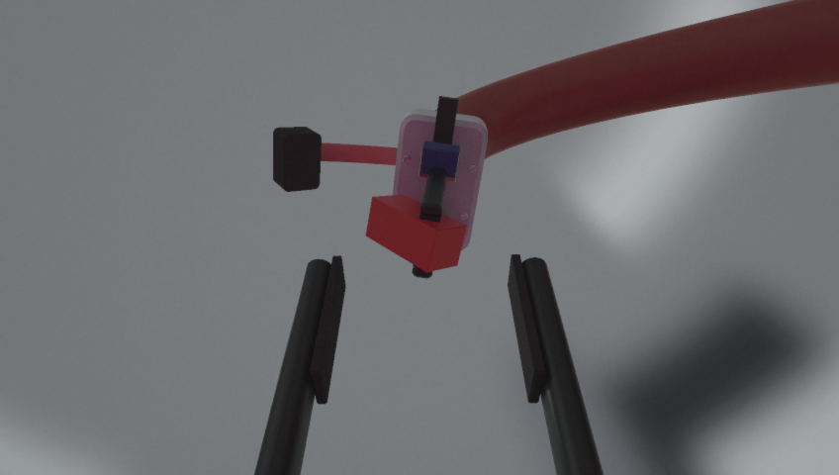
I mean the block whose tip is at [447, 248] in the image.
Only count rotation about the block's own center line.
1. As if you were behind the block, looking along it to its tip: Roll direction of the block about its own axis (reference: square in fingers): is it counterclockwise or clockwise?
Counterclockwise
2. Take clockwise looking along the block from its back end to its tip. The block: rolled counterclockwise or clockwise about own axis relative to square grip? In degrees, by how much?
Counterclockwise, 5.3°
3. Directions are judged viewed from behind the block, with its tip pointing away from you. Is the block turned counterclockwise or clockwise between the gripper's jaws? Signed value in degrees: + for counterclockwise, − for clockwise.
5.3
